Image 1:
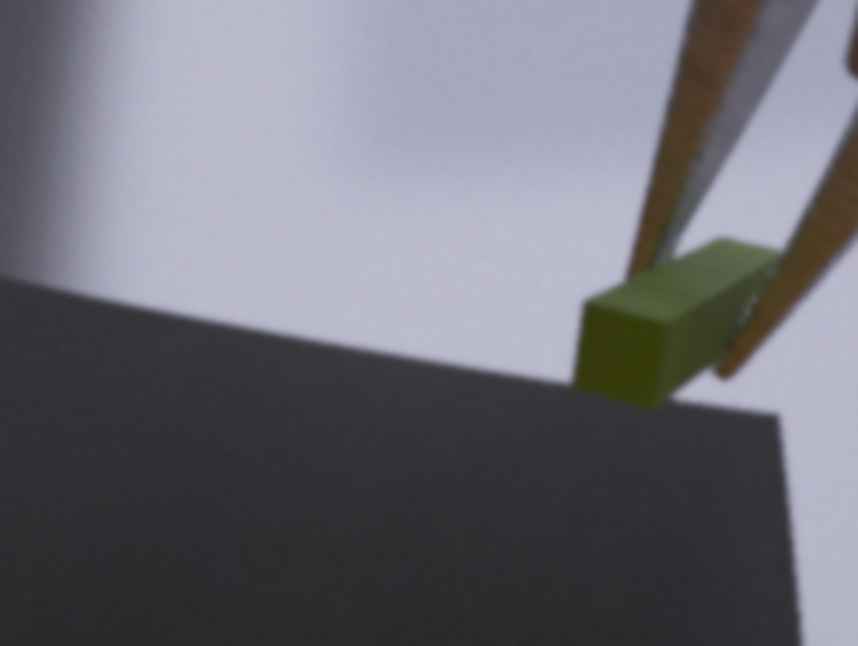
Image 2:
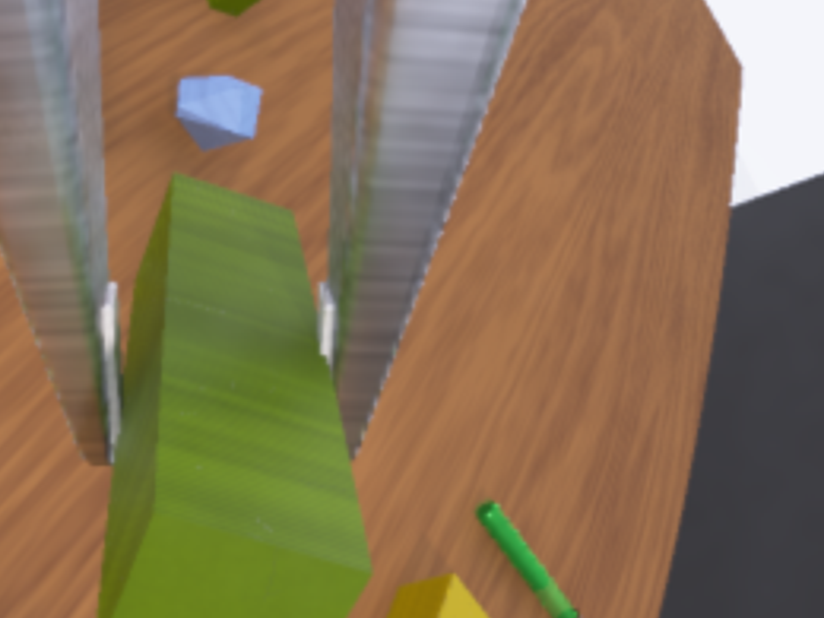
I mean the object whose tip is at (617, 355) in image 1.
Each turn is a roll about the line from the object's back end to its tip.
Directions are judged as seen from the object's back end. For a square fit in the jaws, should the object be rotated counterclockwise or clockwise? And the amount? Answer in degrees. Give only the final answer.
20° counterclockwise
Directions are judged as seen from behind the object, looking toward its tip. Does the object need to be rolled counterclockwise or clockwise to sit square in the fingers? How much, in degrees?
20° counterclockwise
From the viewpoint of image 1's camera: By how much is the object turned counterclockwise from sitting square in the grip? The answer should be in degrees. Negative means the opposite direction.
20
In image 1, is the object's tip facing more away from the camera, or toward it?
toward
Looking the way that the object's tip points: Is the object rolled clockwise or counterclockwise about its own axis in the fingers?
clockwise
